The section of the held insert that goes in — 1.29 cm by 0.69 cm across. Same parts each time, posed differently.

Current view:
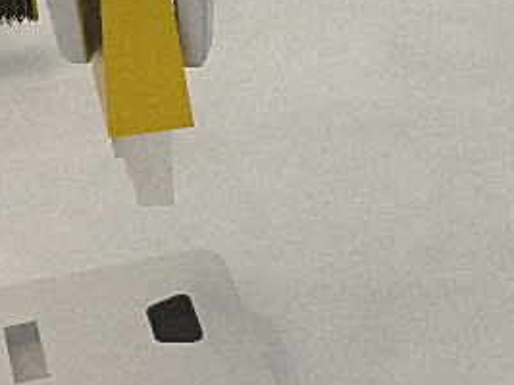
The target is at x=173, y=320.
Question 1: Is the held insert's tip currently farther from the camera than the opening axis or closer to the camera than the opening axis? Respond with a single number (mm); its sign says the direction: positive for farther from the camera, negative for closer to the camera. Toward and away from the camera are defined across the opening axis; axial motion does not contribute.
11
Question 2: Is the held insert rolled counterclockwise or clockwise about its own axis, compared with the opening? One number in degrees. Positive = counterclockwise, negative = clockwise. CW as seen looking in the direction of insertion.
-3
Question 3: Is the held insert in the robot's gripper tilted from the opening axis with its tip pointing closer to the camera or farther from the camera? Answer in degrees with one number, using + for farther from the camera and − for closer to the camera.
0
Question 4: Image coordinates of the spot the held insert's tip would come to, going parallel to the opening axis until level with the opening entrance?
x=163, y=287
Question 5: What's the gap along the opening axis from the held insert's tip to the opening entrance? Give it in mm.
25 mm

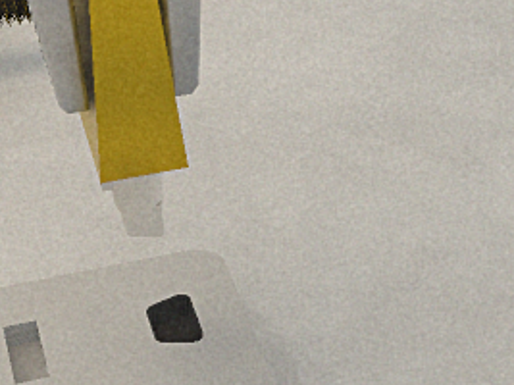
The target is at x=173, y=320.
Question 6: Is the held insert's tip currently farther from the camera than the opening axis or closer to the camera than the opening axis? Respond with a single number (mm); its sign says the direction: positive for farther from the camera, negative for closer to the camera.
1
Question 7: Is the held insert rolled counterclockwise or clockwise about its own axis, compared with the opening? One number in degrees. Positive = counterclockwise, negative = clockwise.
0
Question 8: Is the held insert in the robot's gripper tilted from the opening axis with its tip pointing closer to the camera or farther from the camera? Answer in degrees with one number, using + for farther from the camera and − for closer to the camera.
7
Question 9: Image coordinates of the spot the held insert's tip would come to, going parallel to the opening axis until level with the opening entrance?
x=153, y=319
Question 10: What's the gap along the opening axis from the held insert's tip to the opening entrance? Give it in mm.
26 mm

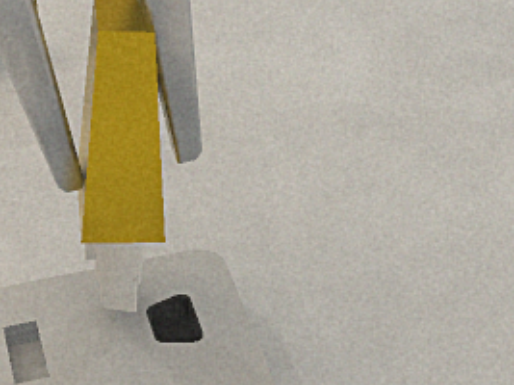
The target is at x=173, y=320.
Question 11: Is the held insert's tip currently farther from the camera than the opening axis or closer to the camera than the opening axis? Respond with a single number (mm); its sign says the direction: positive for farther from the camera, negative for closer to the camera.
7
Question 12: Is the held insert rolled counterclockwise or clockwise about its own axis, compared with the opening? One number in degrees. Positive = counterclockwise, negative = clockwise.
-8
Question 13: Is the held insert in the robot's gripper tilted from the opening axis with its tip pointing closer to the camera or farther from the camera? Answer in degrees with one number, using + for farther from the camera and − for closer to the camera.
-1
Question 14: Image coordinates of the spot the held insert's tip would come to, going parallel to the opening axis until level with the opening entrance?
x=119, y=305
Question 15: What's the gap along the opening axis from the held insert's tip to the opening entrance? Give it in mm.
3 mm

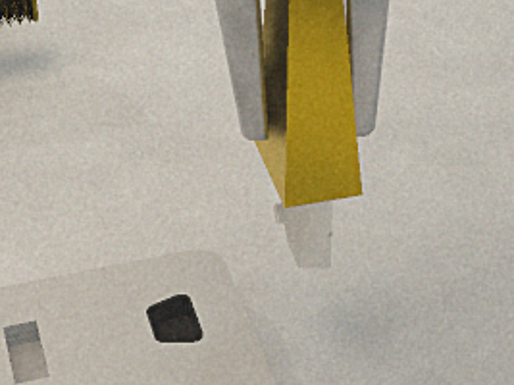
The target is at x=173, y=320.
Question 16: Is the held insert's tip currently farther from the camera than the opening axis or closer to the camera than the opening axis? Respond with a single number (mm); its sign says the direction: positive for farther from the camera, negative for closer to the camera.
9
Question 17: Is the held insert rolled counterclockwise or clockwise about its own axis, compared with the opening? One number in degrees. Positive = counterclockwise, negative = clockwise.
-1
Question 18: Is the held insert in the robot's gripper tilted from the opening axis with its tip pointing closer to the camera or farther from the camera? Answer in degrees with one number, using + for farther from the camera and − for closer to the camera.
0
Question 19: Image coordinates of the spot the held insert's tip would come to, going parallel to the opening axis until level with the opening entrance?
x=309, y=282
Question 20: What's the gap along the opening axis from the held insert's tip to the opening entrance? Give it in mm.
8 mm

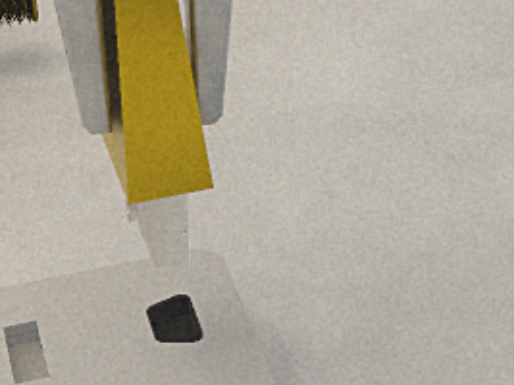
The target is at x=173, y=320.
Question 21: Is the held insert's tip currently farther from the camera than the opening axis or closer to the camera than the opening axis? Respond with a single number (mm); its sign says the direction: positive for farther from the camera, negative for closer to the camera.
0
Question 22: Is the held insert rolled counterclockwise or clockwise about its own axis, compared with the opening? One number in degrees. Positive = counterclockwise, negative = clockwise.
1
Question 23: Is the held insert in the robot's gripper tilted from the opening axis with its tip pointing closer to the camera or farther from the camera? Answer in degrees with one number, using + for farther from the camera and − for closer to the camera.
0
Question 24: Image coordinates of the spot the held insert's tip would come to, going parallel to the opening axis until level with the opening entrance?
x=174, y=321
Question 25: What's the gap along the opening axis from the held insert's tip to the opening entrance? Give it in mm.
18 mm
